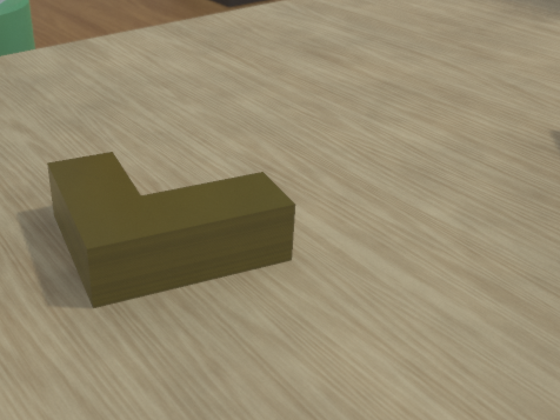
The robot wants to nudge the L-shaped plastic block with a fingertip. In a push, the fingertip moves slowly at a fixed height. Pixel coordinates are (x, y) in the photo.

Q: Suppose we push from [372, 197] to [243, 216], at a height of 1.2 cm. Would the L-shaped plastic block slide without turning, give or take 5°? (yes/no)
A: yes
